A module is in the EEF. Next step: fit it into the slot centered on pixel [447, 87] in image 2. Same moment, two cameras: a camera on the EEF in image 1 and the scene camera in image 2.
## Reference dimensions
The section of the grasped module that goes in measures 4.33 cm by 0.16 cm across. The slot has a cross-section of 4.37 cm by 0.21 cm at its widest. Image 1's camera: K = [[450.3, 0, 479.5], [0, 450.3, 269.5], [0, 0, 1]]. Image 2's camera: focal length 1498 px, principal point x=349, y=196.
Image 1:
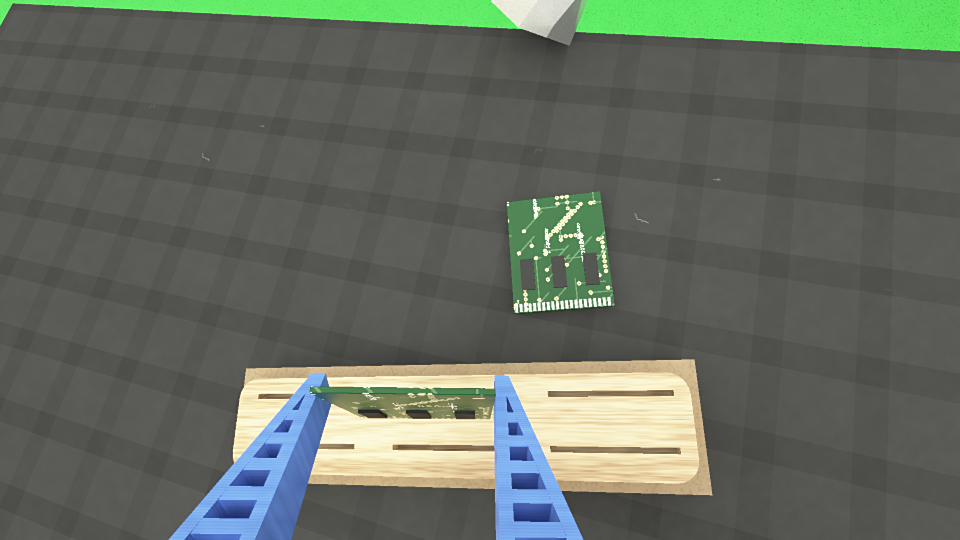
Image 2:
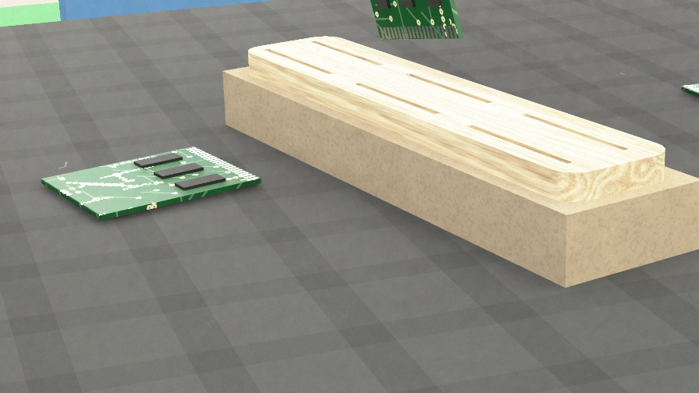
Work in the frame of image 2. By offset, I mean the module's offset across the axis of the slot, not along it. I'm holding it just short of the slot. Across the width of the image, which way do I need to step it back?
To the right.
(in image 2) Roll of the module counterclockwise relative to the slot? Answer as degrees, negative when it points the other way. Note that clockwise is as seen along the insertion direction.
0
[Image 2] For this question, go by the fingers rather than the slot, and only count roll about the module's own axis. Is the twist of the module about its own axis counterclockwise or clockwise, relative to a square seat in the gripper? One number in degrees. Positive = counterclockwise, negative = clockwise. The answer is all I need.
0
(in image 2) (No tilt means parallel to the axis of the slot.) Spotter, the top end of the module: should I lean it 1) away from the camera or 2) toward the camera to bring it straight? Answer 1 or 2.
2
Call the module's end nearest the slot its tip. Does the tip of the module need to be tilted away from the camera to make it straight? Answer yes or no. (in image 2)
yes
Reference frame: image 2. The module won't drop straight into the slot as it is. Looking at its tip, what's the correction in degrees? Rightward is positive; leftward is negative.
-13°
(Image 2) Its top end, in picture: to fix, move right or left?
right
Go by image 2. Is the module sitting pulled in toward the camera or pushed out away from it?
Pulled in toward the camera, 9.5 mm.
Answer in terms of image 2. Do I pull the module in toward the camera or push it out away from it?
Push it out away from the camera, 9.5 mm.
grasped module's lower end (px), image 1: x=426, y=416
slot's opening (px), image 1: x=448, y=447
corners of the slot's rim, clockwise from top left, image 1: x=392, y=444, x=507, y=445, x=507, y=451, x=392, y=450
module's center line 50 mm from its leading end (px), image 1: x=405, y=393
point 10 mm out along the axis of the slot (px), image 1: x=441, y=451
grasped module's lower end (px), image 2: x=420, y=38
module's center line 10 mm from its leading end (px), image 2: x=412, y=6
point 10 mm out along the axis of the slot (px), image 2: x=446, y=55
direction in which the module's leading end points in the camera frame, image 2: [0.26, 0.94, 0.24]
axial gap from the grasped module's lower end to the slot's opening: 17.6 mm
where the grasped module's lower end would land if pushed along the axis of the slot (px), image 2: x=421, y=96
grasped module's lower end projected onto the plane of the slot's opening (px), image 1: x=440, y=414
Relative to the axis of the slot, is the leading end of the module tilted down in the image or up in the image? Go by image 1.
down
